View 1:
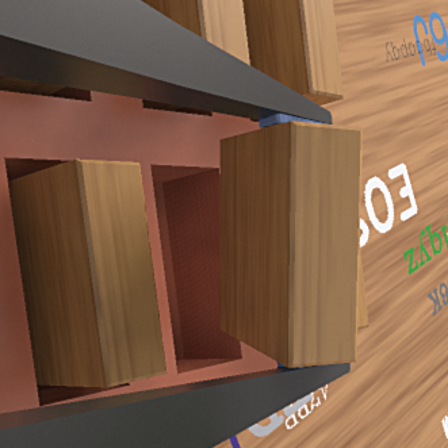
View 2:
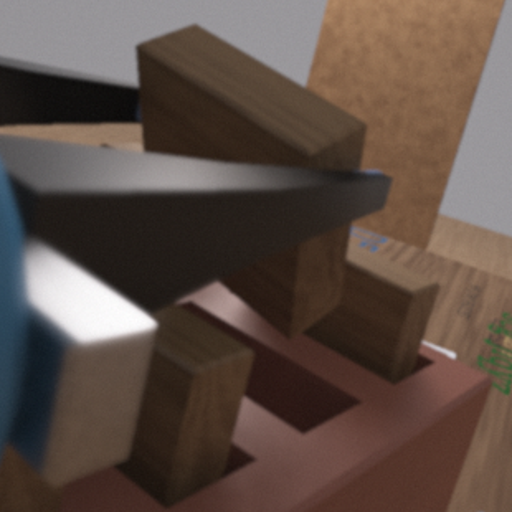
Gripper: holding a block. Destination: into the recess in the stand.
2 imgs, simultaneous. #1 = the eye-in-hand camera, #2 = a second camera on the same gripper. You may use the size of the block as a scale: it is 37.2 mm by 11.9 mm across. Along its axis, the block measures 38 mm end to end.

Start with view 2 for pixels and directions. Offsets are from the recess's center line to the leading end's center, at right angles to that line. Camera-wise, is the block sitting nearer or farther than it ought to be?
farther

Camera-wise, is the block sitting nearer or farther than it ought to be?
farther

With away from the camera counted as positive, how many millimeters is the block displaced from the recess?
2.9 mm

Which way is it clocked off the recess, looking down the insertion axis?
Clockwise

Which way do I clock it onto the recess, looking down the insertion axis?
Counterclockwise

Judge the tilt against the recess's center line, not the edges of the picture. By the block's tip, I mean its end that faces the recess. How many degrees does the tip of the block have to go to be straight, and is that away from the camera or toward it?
24.8°, toward the camera

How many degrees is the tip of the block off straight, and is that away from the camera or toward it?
24.8°, away from the camera

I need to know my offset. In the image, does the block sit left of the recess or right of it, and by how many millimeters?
Left of it, 3.9 mm

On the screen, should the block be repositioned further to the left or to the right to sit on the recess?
It should be repositioned further to the right.

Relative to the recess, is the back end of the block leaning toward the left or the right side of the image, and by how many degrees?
Toward the left side, 8.2 degrees

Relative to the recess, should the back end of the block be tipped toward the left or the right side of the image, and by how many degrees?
Toward the right side, 8.2 degrees
